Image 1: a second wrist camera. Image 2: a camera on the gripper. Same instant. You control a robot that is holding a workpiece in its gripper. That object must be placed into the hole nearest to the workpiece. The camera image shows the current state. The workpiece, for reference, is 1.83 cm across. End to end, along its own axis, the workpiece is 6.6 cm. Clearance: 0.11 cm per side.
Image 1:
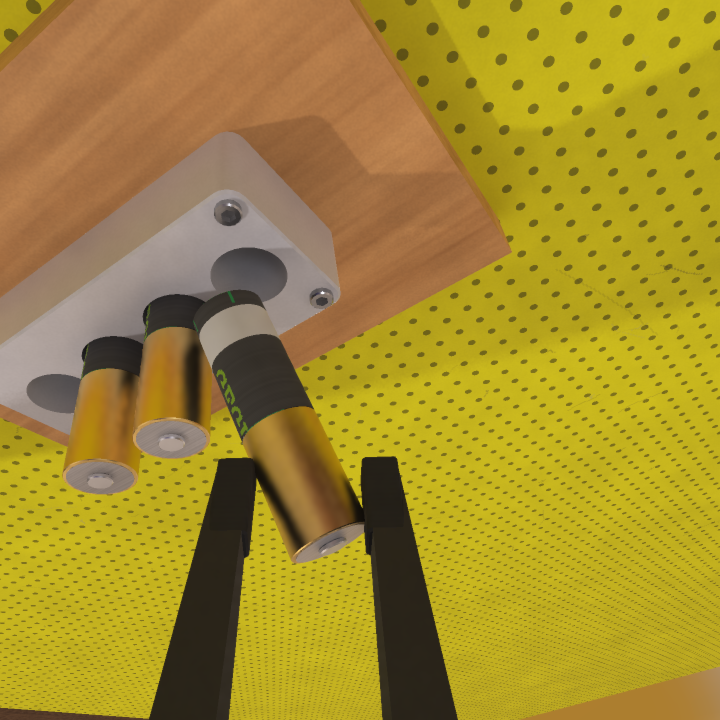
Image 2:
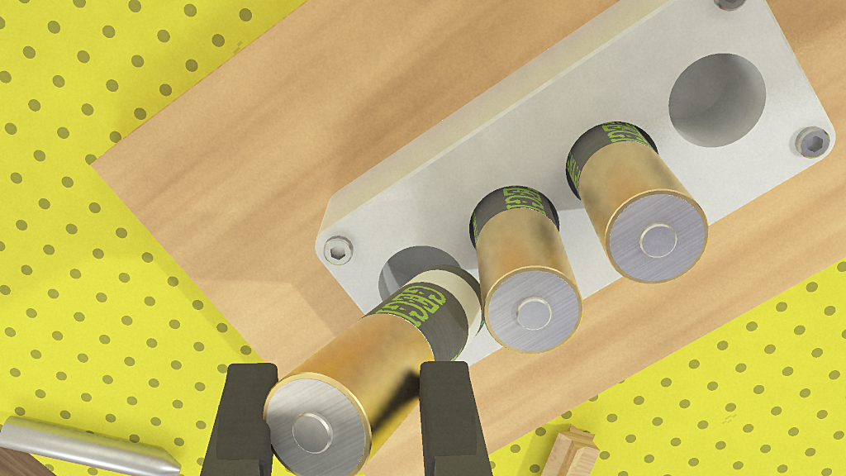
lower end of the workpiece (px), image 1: (227, 312)
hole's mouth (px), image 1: (249, 276)
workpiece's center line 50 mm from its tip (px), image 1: (304, 482)
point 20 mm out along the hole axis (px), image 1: (250, 331)
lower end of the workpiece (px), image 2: (447, 304)
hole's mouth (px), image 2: (422, 285)
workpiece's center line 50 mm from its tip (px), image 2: (355, 391)
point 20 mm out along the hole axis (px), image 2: (420, 327)
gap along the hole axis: 12 mm
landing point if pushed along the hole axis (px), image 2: (447, 281)
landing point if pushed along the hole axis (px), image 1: (227, 281)

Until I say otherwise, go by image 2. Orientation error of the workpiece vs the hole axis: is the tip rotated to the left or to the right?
right

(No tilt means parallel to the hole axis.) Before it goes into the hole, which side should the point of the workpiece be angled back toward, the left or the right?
It should be angled back toward the left.

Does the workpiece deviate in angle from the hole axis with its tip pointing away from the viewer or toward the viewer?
away

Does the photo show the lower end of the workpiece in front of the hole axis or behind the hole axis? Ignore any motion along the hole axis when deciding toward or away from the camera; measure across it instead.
in front

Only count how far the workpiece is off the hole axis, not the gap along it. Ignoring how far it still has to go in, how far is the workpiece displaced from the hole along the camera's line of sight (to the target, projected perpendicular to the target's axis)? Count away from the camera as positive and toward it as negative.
-1 mm

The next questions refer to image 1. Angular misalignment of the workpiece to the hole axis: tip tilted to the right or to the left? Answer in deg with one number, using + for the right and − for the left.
-19.8
